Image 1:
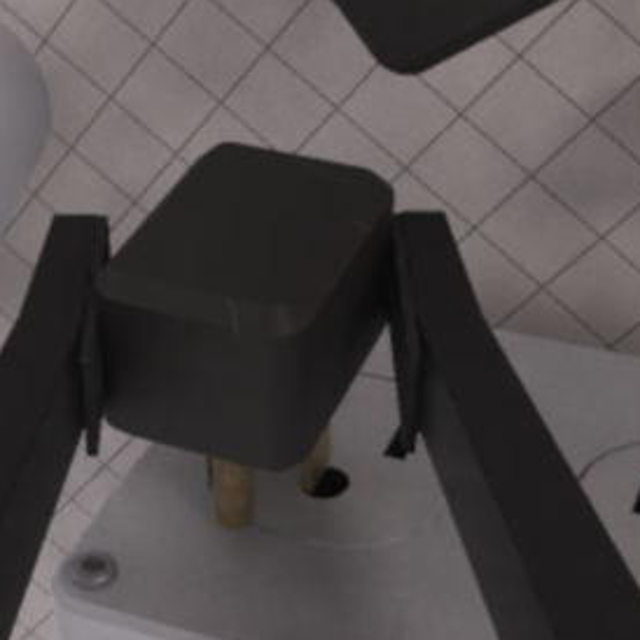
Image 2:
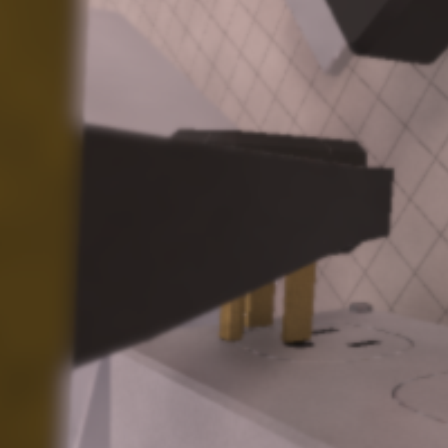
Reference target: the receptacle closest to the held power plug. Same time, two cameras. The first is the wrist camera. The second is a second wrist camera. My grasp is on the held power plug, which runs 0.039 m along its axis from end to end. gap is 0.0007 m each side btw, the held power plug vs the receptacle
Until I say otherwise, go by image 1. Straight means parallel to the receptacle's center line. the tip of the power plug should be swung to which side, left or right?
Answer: right
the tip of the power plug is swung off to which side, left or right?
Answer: left
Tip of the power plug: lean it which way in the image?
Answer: Right
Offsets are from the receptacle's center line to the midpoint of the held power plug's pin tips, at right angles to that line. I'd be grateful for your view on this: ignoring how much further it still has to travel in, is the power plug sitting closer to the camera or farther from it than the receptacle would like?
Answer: closer
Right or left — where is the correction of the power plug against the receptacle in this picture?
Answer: Right
